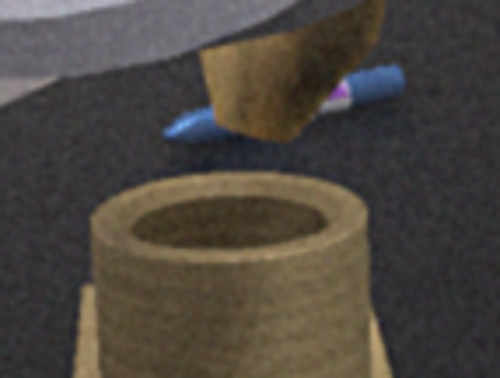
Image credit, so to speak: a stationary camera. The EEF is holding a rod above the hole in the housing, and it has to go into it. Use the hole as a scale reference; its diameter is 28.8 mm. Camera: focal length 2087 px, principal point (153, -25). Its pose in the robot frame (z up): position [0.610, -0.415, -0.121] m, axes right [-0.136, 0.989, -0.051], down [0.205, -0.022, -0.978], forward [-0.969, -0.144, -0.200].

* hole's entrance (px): (228, 212)
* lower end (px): (253, 132)
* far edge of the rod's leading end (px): (251, 127)
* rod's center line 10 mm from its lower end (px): (270, 63)
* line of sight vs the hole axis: 72°
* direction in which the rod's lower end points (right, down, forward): [-0.23, 0.97, 0.05]
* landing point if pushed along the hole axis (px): (257, 224)
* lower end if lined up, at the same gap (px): (224, 122)
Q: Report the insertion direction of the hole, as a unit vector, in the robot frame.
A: [0.00, 0.00, -1.00]
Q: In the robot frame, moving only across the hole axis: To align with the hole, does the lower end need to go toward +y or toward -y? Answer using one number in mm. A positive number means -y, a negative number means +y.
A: 5
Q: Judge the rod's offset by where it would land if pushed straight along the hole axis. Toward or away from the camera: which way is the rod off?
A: Toward the camera
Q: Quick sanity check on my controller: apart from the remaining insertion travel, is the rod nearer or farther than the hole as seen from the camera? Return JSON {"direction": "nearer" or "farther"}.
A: {"direction": "nearer"}
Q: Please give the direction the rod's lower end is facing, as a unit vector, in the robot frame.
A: [0.18, -0.26, -0.95]
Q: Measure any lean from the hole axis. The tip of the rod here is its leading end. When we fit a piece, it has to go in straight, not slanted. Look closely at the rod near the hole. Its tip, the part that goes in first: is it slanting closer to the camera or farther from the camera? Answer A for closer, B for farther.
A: A
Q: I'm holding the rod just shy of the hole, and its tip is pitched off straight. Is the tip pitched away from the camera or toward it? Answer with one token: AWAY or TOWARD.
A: TOWARD
